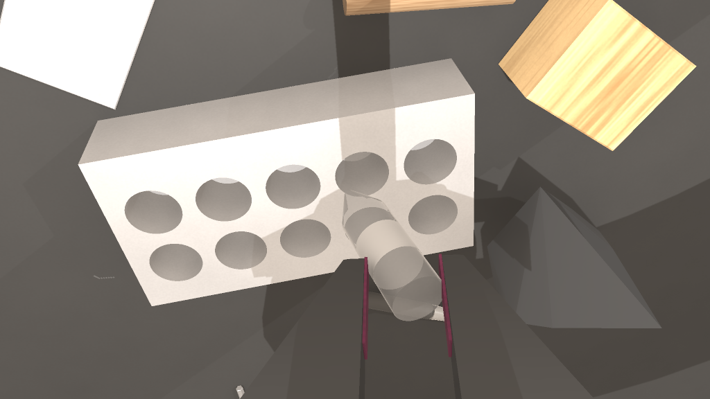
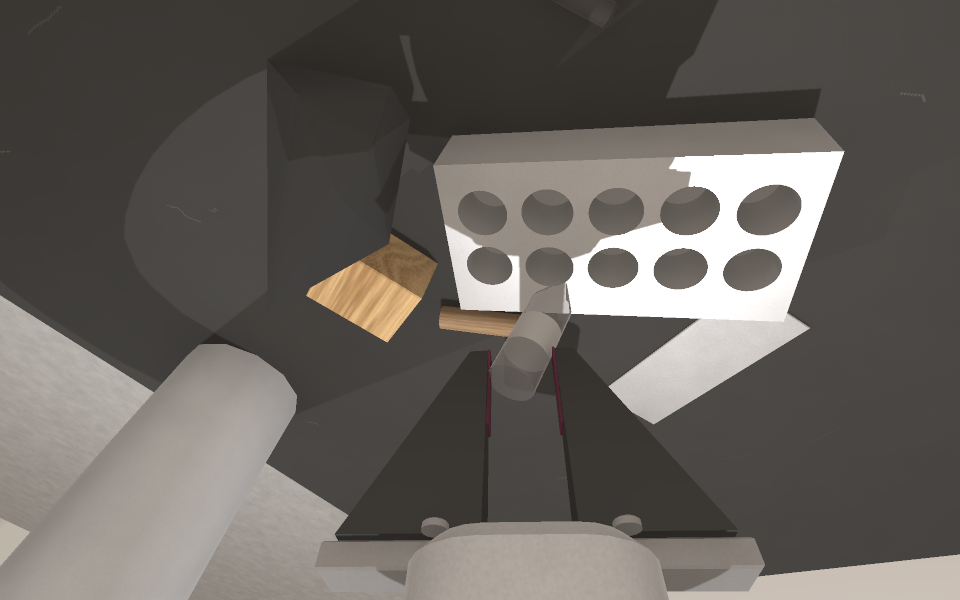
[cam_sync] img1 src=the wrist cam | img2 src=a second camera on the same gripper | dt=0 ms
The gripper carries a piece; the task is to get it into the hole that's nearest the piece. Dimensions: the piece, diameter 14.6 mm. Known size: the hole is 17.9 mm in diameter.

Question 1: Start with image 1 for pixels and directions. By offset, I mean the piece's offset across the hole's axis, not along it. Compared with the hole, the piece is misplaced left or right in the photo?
Left
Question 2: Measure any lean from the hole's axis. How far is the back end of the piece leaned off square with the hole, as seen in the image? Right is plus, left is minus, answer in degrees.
14°
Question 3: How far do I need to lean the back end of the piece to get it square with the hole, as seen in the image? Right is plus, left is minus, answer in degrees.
-14°
